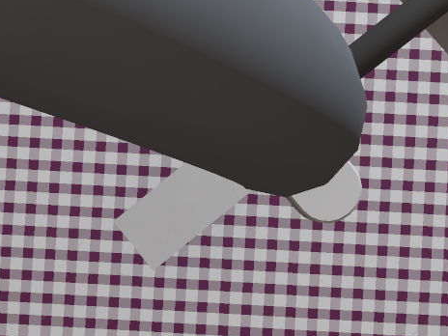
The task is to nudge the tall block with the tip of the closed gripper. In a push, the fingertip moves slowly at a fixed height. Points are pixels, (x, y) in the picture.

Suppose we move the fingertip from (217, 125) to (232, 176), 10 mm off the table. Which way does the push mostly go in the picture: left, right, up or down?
down

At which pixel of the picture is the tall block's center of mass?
(184, 205)

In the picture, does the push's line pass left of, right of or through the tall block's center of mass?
Right of it

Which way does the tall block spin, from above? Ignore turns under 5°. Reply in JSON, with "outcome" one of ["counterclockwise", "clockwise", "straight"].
{"outcome": "clockwise"}
